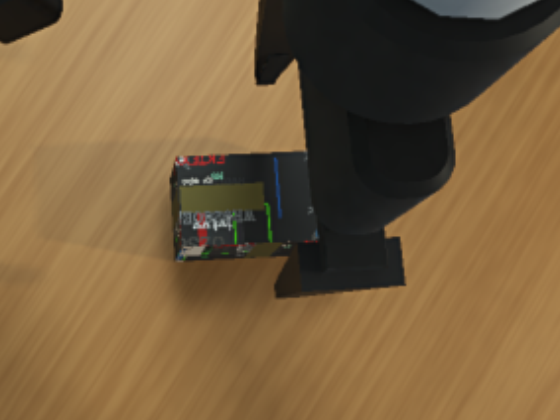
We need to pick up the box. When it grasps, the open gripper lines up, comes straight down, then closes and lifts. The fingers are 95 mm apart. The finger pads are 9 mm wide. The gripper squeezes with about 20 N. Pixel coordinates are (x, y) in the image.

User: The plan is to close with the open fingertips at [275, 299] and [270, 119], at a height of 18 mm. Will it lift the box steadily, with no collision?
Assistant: Yes.
